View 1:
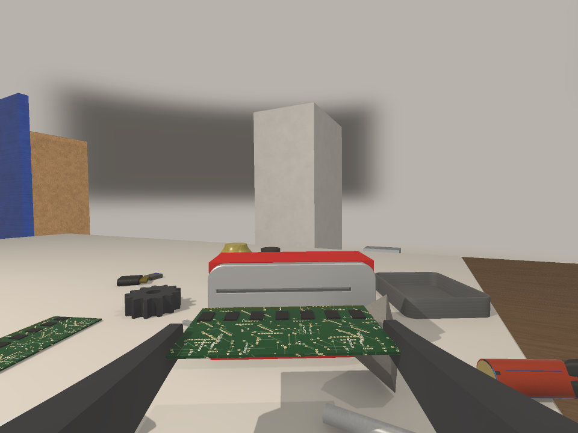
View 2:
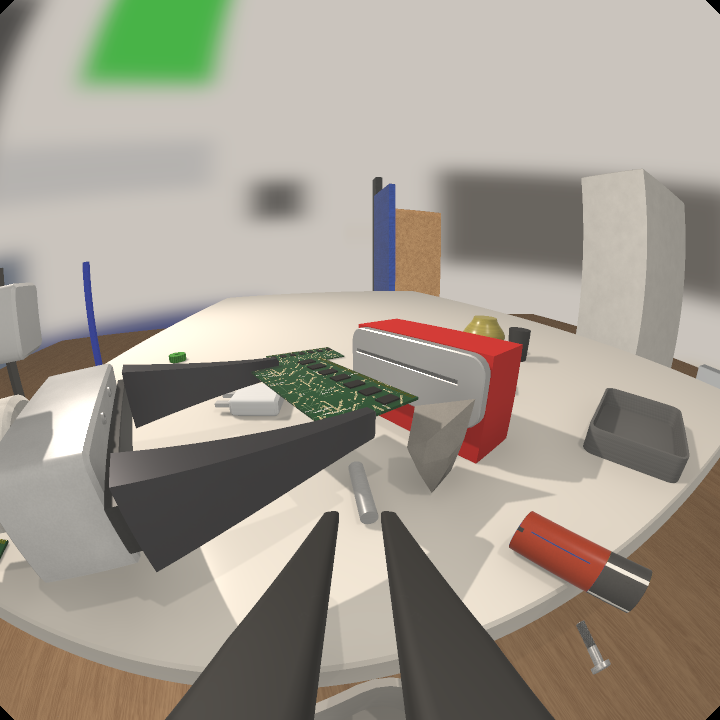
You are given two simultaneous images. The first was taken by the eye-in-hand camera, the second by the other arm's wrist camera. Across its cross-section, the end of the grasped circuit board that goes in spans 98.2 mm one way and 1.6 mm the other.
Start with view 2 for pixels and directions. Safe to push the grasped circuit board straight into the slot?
Yes. It's lined up and straight, so slide it straight in.
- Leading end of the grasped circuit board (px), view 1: [283, 307]
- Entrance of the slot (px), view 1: [284, 290]
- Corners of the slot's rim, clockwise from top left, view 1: [218, 289], [348, 287], [348, 291], [218, 293]
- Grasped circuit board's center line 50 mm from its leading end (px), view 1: [284, 347]
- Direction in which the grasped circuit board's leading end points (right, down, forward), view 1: [-0.02, -0.04, 1.00]
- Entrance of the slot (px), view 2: [399, 363]
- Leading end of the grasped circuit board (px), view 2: [360, 374]
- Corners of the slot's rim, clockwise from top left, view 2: [358, 348], [455, 380], [454, 384], [358, 351]
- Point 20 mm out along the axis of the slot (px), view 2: [379, 369]
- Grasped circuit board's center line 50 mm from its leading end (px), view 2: [291, 393]
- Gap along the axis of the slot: 35.8 mm
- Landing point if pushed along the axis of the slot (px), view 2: [399, 363]
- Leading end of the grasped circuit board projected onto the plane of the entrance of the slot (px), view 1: [283, 290]
